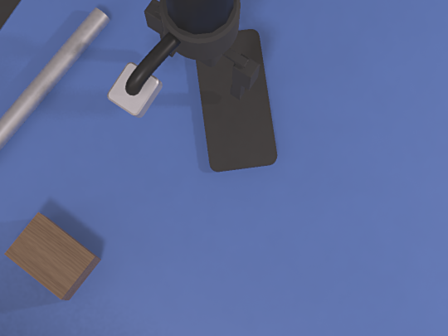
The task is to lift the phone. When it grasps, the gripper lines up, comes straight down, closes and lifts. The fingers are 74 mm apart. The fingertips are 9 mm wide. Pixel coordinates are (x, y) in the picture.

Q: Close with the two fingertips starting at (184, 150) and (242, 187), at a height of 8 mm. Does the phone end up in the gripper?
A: No.
